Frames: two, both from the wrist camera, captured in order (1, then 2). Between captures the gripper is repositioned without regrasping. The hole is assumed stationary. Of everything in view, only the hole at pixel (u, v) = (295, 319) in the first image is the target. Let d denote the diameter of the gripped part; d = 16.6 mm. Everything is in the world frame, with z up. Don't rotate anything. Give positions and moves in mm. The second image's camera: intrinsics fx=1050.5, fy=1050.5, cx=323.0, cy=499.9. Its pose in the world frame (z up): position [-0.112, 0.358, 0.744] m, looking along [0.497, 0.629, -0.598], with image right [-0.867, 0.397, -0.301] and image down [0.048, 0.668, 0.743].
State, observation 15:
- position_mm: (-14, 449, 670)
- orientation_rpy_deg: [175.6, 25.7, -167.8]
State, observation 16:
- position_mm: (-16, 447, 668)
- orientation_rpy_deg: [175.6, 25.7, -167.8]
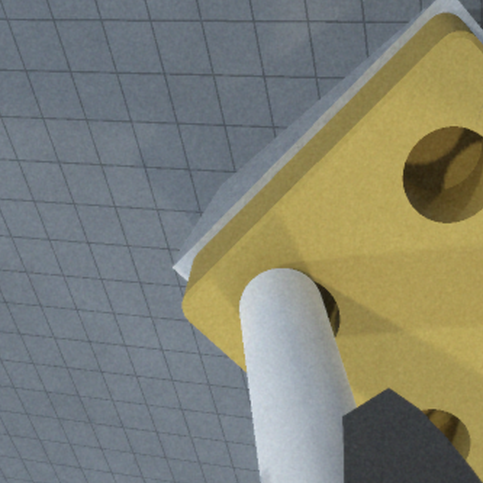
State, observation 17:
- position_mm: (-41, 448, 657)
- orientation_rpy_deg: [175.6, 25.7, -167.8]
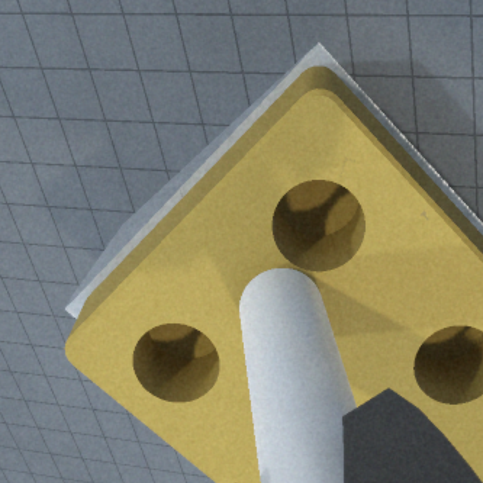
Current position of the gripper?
(-41, 448, 657)
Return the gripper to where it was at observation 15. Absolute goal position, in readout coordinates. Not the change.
(-14, 449, 670)
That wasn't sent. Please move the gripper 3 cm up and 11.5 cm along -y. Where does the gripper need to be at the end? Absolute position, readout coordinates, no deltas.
(-41, 333, 687)
